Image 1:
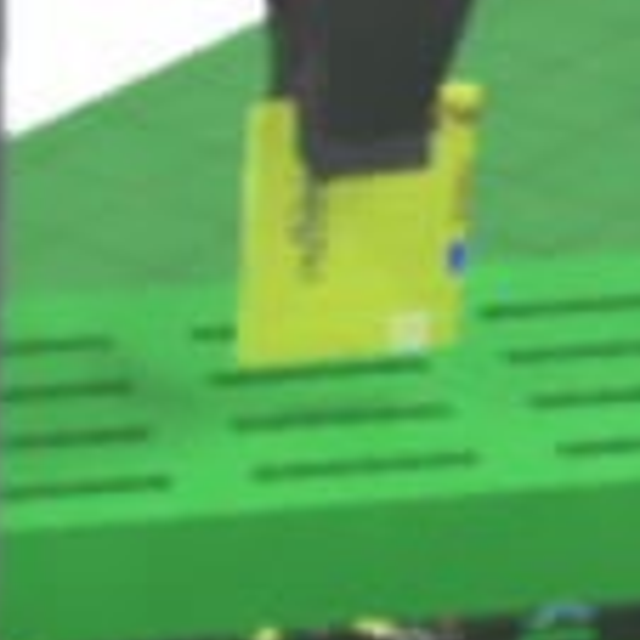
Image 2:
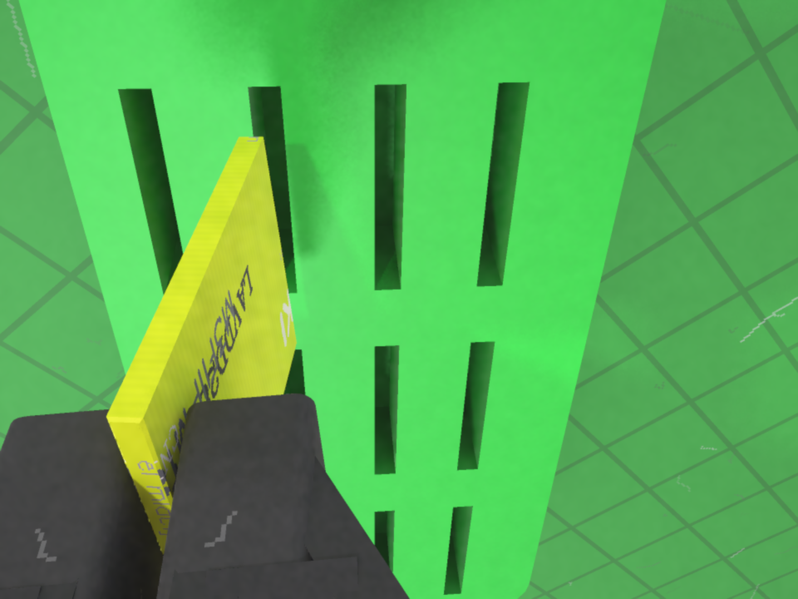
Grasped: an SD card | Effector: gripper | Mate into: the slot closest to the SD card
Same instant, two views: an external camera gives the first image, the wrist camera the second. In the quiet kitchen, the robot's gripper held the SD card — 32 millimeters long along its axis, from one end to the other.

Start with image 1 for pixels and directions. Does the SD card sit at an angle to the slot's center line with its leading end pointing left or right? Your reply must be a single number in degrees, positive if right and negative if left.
-2

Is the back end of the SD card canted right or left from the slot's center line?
right

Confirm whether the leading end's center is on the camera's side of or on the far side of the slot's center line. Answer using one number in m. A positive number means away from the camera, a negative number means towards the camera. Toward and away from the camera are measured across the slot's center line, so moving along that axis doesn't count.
0.0000

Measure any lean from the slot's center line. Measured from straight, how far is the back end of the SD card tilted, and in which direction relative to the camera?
9°, toward the camera

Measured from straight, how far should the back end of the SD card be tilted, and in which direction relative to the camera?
9°, away from the camera

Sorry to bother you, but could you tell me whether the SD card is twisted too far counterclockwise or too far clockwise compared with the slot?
Counterclockwise

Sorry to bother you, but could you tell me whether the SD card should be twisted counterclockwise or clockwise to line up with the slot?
Clockwise
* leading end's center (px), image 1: [345, 351]
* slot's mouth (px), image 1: [341, 418]
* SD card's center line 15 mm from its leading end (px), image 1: [354, 235]
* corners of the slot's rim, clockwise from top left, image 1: [227, 421], [449, 403], [455, 415], [232, 433]
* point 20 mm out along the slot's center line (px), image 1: [346, 251]
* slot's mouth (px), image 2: [274, 200]
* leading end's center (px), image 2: [271, 248]
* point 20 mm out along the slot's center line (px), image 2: [265, 330]
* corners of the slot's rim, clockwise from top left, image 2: [247, 86], [280, 86], [297, 293], [270, 294]
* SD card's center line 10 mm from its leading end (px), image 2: [247, 318]
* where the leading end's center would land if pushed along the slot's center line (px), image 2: [274, 201]
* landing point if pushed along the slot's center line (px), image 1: [343, 418]
